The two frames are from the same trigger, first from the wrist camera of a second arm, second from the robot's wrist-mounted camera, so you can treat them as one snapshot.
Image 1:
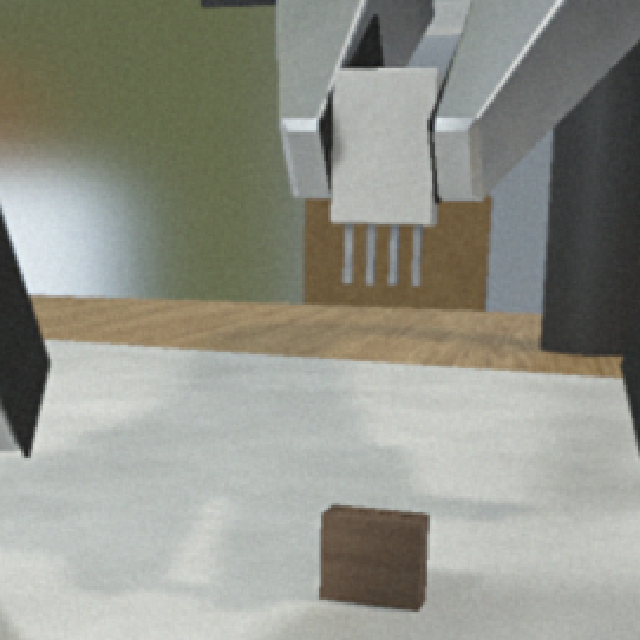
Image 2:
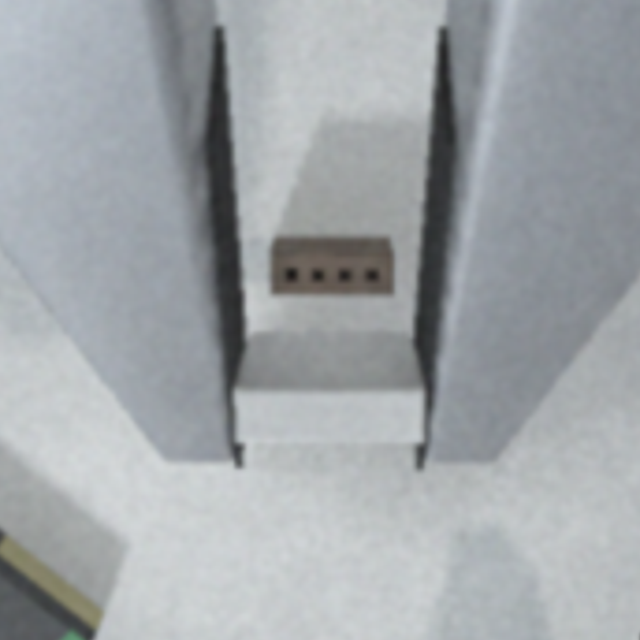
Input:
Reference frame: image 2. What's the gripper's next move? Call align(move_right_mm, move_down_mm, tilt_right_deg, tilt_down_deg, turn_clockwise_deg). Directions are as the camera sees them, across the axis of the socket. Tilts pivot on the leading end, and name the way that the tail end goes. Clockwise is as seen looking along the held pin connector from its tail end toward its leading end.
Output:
align(0.2, 0.0, 0, 0, 0)
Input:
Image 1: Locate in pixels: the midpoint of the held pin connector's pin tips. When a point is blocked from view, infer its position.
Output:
[381, 284]
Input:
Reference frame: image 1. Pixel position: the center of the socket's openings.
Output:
[375, 512]
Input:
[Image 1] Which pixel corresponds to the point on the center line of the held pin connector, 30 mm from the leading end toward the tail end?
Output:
[388, 73]
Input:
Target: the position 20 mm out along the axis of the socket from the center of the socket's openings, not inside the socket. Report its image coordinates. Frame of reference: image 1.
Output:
[379, 386]
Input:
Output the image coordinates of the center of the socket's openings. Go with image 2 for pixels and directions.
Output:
[331, 274]
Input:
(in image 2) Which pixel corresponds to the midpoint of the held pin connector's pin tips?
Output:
[330, 334]
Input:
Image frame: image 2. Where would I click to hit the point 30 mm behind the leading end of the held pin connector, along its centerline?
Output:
[329, 415]
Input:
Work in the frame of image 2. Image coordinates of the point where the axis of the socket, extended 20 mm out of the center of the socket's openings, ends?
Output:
[331, 304]
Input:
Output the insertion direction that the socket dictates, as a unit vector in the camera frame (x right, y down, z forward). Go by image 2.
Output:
[-0.01, -0.33, 0.95]
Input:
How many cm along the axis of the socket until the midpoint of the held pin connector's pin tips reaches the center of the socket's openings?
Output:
3.5 cm
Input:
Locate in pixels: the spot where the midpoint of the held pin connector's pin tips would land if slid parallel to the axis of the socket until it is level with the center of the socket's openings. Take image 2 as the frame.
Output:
[330, 274]
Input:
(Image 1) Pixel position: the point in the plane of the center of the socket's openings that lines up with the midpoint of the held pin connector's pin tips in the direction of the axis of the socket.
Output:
[374, 512]
